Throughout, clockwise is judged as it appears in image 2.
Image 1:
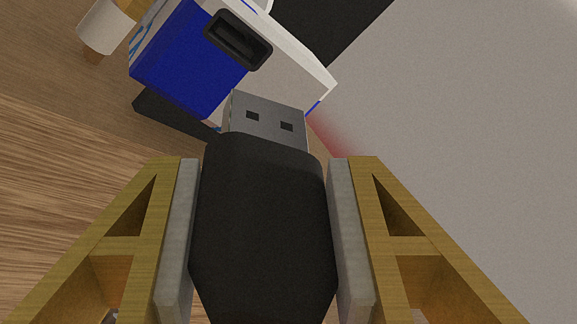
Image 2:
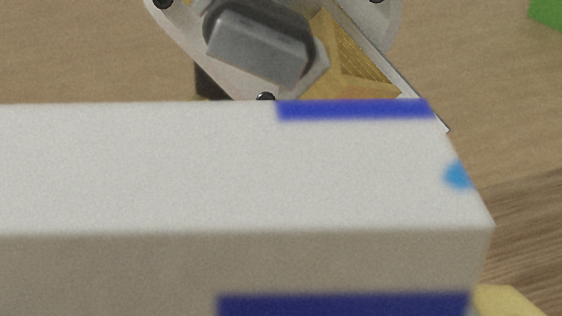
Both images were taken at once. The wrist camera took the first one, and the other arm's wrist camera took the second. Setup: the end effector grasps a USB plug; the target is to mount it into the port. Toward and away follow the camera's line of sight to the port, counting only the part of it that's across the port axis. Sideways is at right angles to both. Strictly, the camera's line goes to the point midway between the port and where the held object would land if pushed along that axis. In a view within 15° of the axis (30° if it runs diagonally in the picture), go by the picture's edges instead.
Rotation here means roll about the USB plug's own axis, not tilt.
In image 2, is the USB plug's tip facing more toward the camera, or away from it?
toward
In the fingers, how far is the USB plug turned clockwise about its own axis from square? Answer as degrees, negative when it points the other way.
-21.4
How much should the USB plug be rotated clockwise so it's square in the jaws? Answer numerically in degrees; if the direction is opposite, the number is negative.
21.4
